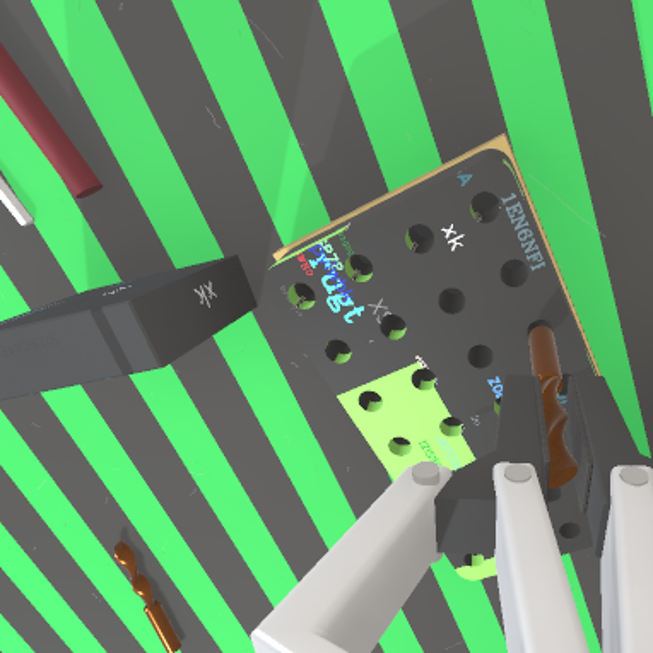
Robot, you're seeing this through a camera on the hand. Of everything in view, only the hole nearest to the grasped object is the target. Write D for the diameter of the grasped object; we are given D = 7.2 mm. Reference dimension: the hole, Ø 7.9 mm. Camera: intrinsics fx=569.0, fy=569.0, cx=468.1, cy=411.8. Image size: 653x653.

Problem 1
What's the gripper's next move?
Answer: It's lined up and straight, so guide it straight in.

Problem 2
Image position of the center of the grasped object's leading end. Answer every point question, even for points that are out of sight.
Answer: [541, 336]

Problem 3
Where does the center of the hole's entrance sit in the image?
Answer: [540, 332]

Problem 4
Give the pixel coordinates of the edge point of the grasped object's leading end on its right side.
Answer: [551, 334]

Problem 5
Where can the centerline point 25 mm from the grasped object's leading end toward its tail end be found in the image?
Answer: [547, 378]

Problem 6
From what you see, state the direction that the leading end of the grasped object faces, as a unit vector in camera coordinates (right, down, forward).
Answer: [0.04, -0.53, 0.85]

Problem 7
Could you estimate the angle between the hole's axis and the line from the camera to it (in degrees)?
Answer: 25°

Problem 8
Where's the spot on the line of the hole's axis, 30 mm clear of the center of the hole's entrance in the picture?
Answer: [548, 382]

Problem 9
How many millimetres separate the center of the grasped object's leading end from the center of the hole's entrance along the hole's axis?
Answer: 2.9 mm

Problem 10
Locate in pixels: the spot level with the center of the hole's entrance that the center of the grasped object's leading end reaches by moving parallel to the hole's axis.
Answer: [540, 332]
